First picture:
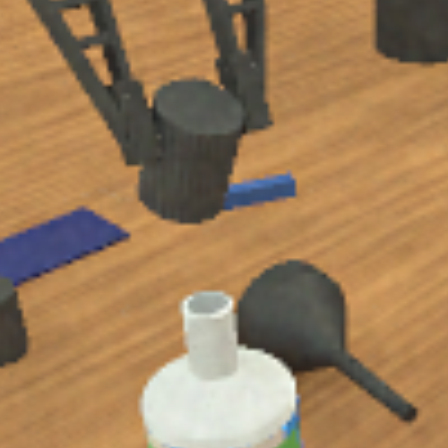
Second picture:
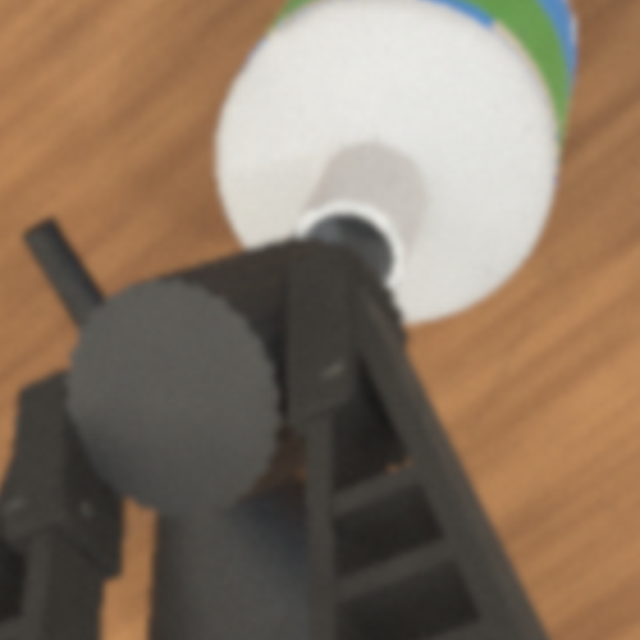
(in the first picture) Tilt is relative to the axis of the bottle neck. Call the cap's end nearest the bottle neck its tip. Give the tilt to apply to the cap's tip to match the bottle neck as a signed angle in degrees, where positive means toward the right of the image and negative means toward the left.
+15°
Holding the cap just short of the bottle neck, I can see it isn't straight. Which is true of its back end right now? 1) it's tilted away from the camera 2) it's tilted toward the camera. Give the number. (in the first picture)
2
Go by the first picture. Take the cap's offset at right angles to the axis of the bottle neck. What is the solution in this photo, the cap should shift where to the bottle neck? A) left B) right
B
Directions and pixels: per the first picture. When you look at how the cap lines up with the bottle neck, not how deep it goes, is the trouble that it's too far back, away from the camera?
No
